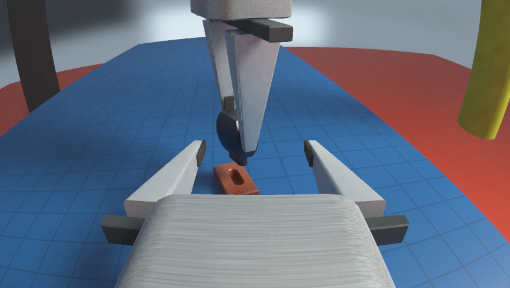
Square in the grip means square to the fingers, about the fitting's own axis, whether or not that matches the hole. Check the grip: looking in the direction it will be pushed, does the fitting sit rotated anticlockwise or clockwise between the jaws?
It sits rotated anticlockwise between the jaws.
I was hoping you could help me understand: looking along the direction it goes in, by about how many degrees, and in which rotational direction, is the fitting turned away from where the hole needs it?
10° counterclockwise
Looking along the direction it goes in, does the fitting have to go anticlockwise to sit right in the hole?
No
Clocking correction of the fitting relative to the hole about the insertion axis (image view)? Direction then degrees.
CW 10 deg
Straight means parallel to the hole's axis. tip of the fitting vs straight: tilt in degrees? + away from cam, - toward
-4°
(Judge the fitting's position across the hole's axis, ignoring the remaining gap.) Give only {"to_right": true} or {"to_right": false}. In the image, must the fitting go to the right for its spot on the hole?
{"to_right": false}
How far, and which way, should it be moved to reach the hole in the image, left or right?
2.3 mm left
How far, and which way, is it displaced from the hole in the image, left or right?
2.3 mm right
